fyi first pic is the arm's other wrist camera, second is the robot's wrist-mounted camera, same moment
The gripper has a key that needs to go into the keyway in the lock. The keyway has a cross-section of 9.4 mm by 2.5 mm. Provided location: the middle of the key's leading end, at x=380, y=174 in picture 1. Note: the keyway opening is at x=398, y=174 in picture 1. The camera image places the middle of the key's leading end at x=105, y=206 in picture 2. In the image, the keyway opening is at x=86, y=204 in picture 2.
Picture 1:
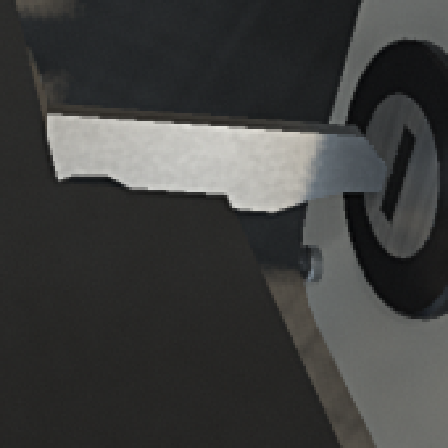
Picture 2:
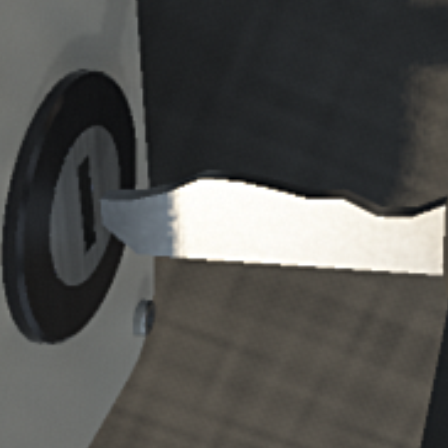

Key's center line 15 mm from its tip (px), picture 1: x=220, y=162
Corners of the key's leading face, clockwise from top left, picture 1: x=379, y=156, x=387, y=167, x=380, y=192, x=373, y=180
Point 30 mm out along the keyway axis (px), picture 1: x=75, y=152
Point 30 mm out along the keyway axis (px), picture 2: x=411, y=227
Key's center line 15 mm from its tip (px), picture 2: x=269, y=218
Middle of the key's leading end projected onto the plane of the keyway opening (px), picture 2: x=86, y=205
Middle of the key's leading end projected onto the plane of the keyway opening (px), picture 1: x=398, y=175

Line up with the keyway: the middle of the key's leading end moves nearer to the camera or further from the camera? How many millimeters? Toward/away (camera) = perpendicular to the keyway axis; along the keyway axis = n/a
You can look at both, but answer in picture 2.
0.1 mm further

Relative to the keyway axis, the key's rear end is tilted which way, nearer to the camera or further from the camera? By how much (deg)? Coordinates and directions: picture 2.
0°

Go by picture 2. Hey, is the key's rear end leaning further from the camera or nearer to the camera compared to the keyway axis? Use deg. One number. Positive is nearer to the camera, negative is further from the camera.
0

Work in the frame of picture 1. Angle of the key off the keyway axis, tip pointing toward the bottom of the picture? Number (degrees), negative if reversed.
0

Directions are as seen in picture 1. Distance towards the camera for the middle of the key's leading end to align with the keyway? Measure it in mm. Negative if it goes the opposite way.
-0.1
